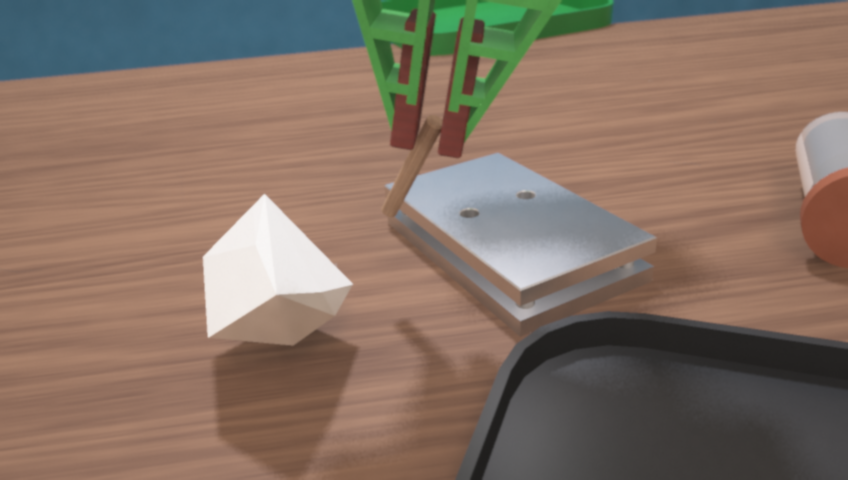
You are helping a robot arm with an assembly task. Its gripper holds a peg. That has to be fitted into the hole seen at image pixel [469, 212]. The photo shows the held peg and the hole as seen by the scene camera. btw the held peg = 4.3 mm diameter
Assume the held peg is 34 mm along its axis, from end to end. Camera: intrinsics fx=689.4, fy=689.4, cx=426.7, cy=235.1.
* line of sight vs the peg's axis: 42 deg
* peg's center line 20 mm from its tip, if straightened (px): (381, 139)
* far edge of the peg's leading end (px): (389, 206)
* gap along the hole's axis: 12.5 mm
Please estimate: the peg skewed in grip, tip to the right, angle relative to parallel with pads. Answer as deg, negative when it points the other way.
-15
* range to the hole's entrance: 20.5 cm
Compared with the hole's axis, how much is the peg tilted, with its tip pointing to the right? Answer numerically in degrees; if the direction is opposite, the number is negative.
-23
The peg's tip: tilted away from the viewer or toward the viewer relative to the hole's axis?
away
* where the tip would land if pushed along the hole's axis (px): (392, 252)
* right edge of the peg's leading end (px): (395, 212)
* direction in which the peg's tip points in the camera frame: [-0.35, 0.57, 0.74]
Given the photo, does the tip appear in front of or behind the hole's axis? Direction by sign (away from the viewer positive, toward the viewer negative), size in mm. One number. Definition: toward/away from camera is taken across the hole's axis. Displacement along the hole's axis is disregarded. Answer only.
-20.3
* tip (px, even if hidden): (388, 211)
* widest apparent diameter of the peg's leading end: 13 px
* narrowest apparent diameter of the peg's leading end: 10 px
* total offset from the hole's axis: 30.2 mm
